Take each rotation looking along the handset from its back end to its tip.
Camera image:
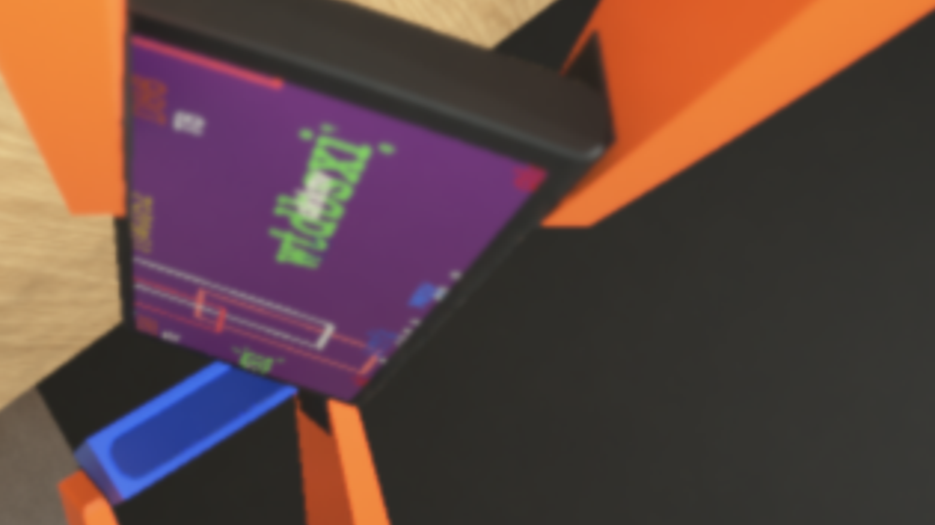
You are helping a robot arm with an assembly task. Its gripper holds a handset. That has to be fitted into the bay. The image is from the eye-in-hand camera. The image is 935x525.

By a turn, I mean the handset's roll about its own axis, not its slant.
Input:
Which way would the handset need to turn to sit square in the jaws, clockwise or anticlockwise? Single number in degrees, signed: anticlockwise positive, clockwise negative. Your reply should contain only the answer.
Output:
19
